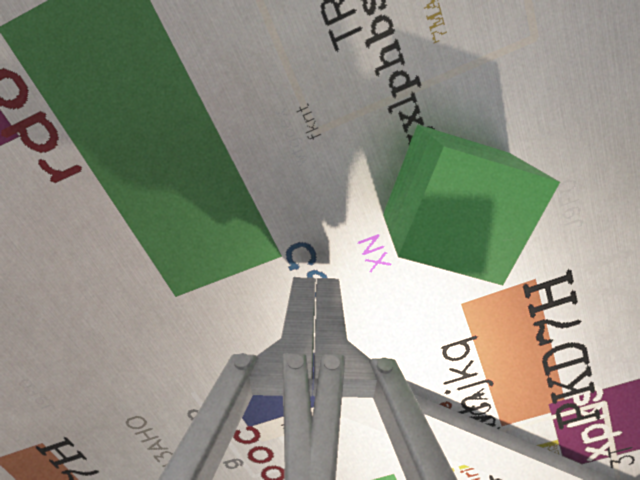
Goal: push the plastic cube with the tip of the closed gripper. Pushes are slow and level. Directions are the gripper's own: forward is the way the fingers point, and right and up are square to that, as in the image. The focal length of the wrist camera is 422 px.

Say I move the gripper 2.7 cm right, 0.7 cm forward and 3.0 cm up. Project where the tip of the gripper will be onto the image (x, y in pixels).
[400, 207]

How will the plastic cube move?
It slides, and turns clockwise by about 20° (seen from above).
